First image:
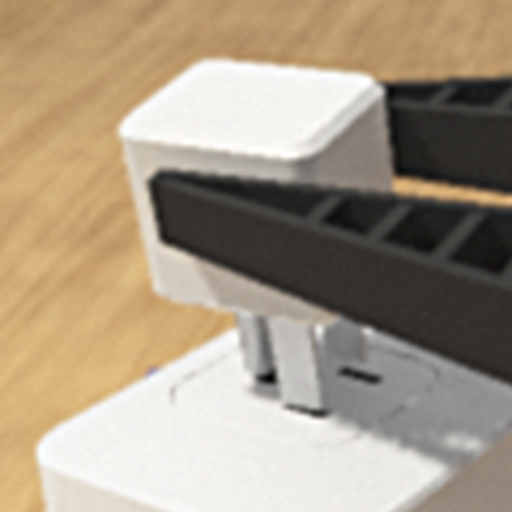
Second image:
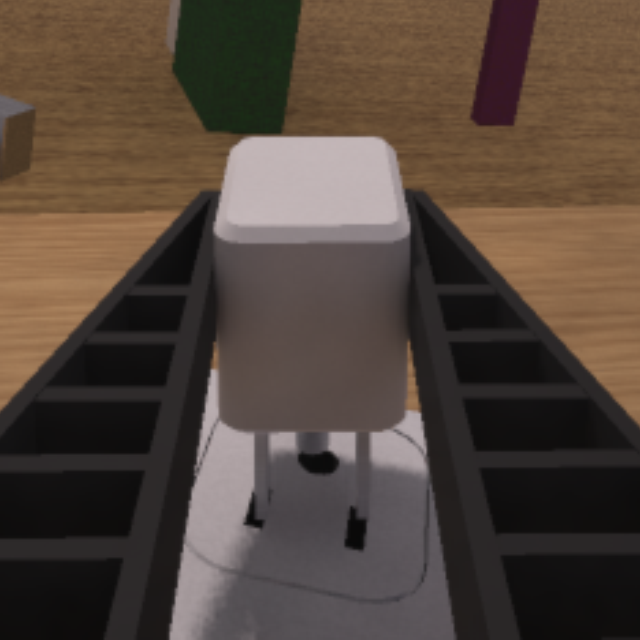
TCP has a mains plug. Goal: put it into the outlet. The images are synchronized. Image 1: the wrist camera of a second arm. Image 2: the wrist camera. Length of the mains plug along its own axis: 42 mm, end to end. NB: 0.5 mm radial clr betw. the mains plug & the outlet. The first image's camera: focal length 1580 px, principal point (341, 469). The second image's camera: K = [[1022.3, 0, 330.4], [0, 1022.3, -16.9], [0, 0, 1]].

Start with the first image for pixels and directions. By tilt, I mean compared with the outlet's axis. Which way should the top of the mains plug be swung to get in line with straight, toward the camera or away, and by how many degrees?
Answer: Away from the camera, 7°

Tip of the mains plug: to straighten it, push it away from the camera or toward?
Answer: Toward

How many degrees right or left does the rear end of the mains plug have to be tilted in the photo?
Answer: 4° right.

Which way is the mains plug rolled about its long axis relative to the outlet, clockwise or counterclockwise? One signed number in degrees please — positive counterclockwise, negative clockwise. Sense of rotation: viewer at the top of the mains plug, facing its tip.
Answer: +8

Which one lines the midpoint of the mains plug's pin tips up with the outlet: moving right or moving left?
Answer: right

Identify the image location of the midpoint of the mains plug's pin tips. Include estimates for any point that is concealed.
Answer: (295, 376)

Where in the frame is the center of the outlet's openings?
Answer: (304, 384)

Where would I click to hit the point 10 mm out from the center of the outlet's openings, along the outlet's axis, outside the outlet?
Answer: (300, 320)

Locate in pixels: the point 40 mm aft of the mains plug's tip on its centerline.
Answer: (252, 116)

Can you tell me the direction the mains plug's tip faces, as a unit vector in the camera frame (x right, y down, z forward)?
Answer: [0.12, 0.80, 0.59]

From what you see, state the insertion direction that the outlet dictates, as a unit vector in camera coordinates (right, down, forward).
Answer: [0.05, 0.87, 0.49]

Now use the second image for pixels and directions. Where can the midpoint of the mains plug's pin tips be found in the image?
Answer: (312, 475)

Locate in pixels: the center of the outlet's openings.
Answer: (312, 489)

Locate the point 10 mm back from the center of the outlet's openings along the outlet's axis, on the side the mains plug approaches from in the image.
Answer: (324, 423)

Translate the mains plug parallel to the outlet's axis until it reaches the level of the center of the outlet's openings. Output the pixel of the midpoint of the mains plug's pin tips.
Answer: (311, 482)

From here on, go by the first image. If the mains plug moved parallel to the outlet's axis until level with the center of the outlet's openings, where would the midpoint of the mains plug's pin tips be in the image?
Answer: (296, 383)
